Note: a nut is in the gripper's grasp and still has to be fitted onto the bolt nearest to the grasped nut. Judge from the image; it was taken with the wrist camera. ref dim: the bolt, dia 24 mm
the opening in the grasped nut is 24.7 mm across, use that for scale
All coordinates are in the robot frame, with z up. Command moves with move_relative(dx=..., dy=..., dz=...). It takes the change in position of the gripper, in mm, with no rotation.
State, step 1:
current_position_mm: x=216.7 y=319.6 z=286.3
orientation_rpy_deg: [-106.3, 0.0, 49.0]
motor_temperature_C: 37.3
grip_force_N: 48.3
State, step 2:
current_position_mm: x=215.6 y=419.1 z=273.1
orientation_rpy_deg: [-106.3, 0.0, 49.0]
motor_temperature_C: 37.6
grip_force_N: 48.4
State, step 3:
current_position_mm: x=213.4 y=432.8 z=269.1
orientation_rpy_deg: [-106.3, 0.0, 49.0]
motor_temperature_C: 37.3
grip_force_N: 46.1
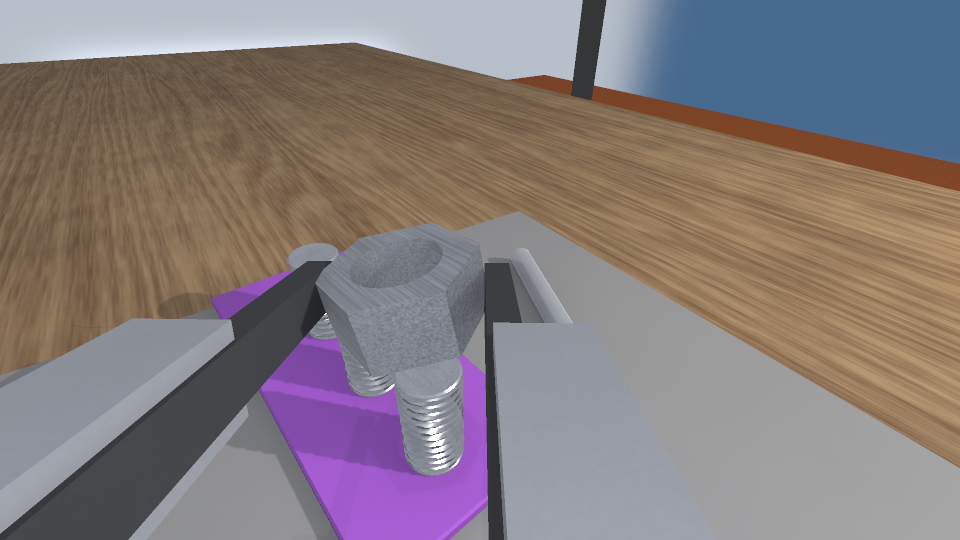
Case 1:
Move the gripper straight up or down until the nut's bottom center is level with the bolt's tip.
move_relative(dx=0.0, dy=0.0, dz=-28.3)
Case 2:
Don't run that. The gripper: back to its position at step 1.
move_relative(dx=3.3, dy=-113.2, dz=17.2)
